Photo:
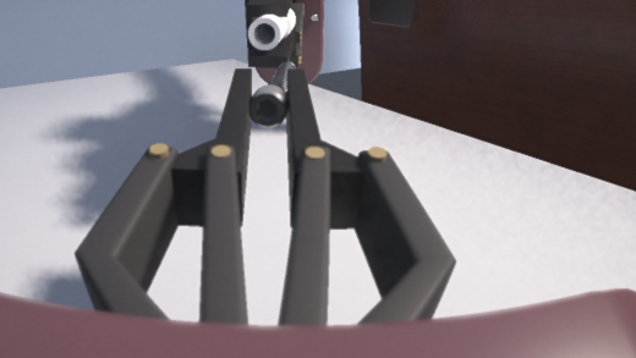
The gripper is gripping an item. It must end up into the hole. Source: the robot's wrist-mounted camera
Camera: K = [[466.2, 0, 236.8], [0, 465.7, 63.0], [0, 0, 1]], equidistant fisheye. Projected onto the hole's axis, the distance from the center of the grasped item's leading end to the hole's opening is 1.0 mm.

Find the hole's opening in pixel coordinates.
(264, 34)

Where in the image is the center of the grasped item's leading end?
(287, 70)

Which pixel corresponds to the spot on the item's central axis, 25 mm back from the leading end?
(280, 84)

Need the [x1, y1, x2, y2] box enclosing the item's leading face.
[278, 61, 296, 78]

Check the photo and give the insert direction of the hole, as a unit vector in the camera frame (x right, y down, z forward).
[0.19, -0.18, 0.97]

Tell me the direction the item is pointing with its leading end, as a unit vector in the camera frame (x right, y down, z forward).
[0.22, -0.20, 0.96]

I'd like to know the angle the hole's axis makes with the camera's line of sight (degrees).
10°

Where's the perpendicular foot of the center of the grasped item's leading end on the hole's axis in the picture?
(264, 34)

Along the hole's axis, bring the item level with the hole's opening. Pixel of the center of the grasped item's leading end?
(287, 69)

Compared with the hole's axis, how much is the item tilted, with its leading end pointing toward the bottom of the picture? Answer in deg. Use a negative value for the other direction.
-1

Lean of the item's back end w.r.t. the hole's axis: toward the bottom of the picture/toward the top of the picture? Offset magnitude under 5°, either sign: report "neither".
neither

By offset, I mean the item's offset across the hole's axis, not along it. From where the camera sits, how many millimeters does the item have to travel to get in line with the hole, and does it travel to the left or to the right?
10.2 mm, to the left

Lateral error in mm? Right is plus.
10.2 mm

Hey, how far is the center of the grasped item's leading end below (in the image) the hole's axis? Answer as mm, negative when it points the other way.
+15.2

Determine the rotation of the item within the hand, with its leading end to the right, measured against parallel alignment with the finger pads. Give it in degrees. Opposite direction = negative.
+8
